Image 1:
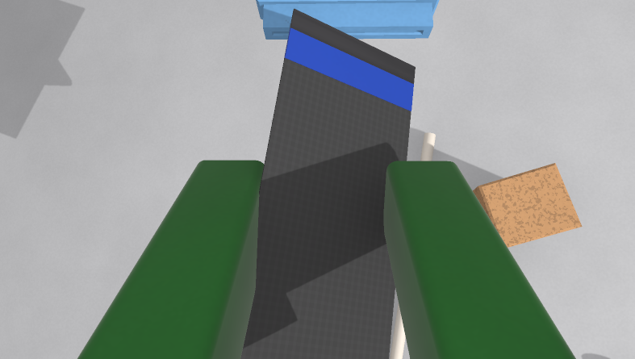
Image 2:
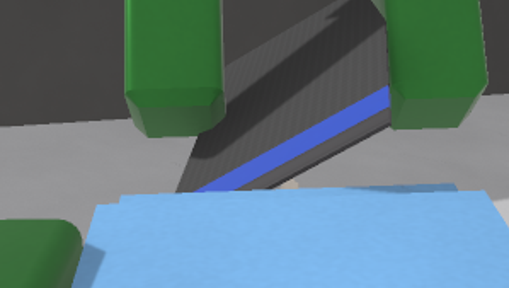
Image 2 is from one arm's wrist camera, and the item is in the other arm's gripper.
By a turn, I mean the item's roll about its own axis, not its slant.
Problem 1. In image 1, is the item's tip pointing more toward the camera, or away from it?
away
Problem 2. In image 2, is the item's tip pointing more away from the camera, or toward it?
toward
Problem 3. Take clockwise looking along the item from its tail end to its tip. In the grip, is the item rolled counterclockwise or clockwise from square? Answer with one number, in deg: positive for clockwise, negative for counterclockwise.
31
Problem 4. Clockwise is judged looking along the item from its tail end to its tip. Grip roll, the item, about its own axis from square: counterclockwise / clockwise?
clockwise
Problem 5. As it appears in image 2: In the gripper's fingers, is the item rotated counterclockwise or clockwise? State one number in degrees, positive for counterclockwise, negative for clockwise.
31
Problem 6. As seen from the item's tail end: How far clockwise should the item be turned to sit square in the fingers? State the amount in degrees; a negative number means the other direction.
-31
